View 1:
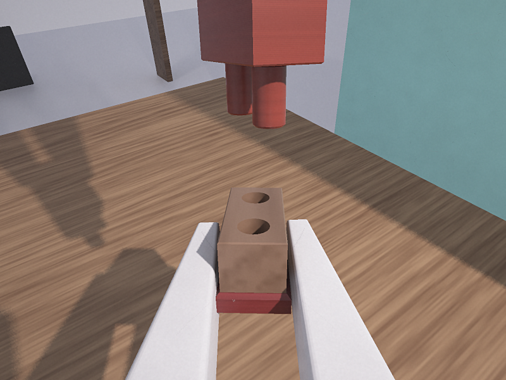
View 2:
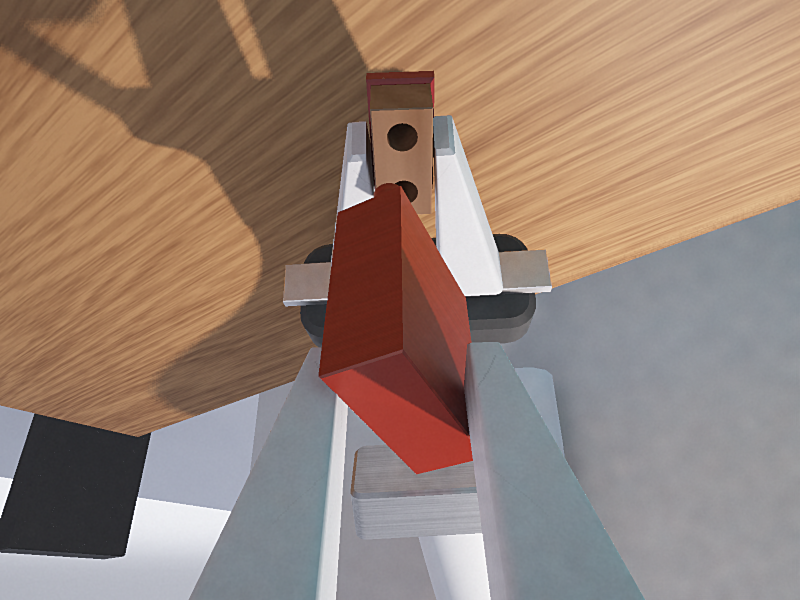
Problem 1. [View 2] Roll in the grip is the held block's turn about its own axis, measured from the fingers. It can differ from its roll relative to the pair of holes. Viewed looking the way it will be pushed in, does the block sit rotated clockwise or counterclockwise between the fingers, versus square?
counterclockwise
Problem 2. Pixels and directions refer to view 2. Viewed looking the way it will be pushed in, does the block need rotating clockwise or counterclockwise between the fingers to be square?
clockwise
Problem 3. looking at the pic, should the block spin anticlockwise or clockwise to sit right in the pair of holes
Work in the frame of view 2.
clockwise
